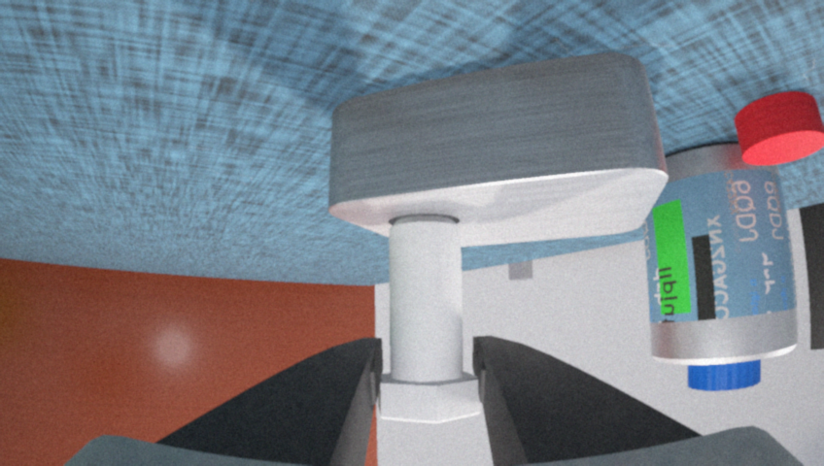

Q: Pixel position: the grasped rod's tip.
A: [424, 222]
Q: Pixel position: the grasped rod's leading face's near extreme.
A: [424, 216]
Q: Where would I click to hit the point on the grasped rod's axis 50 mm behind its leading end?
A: [427, 402]
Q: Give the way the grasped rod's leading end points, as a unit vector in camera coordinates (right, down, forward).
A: [-0.01, -0.98, 0.19]
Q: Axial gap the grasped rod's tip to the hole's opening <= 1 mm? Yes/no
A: yes
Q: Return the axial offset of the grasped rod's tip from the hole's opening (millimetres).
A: 0 mm
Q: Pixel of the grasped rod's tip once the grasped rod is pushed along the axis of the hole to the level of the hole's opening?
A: [424, 221]
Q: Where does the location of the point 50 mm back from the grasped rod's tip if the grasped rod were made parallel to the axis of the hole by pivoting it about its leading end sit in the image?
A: [427, 402]
